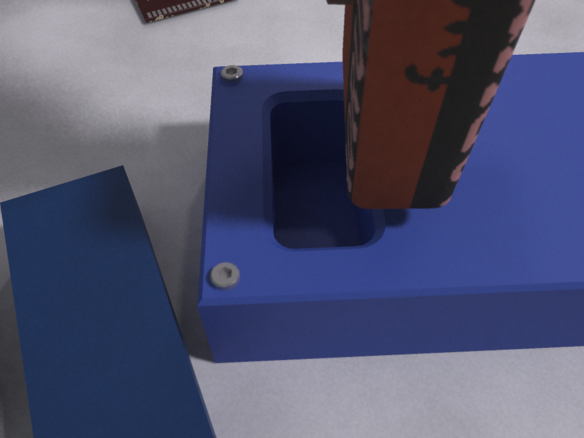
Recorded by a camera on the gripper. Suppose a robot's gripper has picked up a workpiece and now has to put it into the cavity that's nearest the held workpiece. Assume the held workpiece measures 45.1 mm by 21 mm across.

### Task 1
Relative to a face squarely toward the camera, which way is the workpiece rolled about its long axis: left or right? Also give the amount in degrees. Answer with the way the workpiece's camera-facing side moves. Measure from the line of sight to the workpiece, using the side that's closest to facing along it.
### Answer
13° right
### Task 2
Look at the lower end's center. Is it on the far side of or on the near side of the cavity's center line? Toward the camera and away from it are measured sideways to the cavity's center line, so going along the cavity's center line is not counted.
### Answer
far side
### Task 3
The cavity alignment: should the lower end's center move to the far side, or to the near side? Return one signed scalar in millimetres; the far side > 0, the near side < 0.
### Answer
-3.2
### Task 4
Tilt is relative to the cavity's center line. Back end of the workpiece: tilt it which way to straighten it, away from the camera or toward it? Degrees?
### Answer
Away from the camera, 10°
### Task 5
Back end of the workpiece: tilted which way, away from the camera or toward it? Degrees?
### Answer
Toward the camera, 10°
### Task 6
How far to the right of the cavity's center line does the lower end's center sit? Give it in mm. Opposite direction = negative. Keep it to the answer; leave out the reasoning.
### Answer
15.7
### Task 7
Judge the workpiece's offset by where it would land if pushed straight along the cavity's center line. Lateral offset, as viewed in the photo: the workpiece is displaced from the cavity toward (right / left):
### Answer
Right
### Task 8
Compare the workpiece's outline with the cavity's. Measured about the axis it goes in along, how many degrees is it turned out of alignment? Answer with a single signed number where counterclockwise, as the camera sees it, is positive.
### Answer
-4 degrees
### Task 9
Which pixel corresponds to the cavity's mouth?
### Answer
[318, 160]
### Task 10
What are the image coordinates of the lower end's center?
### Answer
[393, 117]
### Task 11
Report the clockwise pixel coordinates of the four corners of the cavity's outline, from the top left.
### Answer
[269, 96], [354, 93], [378, 239], [273, 244]
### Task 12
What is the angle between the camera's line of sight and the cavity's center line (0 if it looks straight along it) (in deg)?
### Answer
43
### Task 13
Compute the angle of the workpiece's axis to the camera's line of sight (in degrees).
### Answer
38
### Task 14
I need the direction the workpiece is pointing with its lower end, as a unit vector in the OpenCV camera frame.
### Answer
[0.04, 0.46, 0.89]
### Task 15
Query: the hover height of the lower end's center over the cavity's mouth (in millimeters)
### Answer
12.6
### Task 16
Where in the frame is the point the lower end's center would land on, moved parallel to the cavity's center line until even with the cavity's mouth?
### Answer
[386, 157]
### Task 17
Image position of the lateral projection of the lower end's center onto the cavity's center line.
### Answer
[319, 121]
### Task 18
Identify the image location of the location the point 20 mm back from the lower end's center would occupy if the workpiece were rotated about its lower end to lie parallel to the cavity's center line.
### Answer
[406, 37]
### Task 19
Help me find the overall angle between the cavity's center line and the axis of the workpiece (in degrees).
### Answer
10
